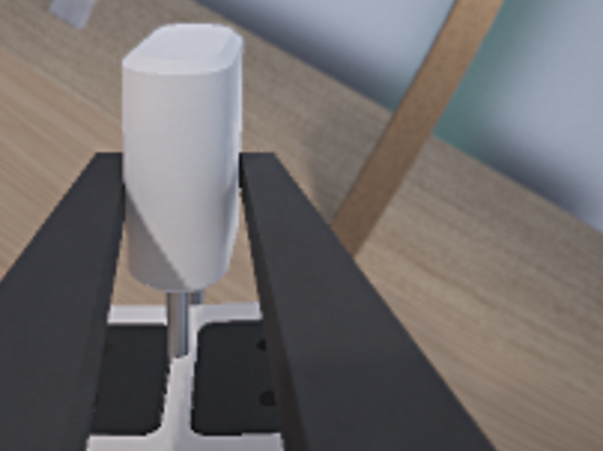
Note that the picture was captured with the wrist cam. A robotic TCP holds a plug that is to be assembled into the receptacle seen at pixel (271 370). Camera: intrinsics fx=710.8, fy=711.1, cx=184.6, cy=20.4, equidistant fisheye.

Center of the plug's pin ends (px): [186, 326]
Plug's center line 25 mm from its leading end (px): [186, 218]
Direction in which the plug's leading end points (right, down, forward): [0.00, 0.99, 0.17]
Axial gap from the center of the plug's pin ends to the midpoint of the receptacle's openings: 12.1 mm
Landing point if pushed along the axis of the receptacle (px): [191, 371]
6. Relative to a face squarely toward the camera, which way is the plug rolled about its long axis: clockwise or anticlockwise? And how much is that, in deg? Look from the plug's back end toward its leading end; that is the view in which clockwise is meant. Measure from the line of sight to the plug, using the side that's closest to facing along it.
10° clockwise
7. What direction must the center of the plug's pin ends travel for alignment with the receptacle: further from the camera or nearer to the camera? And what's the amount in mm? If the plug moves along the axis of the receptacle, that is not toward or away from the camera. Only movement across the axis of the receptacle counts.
1.4 mm nearer
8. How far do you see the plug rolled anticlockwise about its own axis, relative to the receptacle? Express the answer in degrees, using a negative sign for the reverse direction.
-6
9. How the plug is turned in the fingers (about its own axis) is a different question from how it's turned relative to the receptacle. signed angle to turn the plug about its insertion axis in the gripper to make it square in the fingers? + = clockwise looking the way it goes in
-10°
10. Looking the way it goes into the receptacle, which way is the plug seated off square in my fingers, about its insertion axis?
Clockwise
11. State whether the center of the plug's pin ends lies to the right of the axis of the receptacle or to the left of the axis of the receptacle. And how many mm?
16.9 mm left
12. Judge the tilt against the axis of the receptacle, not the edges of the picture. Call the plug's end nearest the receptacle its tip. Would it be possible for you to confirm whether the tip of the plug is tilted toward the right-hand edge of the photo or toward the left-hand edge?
It is tilted toward the left-hand edge.
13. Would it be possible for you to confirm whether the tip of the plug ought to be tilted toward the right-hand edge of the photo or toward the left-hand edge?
It ought to be tilted toward the right-hand edge.
